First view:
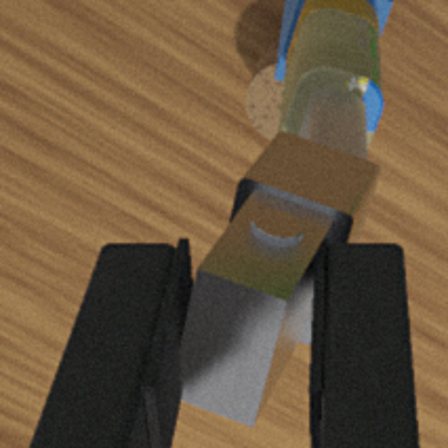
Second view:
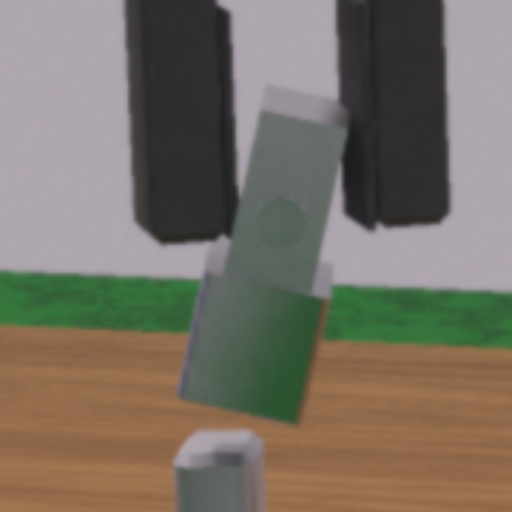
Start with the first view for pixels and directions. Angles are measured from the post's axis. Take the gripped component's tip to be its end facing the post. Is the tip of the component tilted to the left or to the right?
The tip is tilted to the right.
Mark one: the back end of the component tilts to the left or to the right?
left
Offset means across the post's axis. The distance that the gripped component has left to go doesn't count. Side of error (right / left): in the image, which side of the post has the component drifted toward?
Left
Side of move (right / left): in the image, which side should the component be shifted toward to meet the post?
Right
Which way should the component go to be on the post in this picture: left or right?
right
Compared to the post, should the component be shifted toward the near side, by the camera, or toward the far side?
Toward the far side, 7.7 mm.
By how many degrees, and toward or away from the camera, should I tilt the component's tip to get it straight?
4.2 degrees, toward the camera.
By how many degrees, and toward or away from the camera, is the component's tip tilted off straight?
4.2 degrees, away from the camera.
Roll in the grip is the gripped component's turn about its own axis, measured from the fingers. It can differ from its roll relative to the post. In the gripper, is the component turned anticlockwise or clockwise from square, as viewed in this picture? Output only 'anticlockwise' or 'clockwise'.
clockwise
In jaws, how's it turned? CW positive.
+14.6°
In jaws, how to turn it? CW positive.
-14.6°
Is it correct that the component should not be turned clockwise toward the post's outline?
No
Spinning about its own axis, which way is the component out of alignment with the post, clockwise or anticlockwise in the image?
It's out anticlockwise.
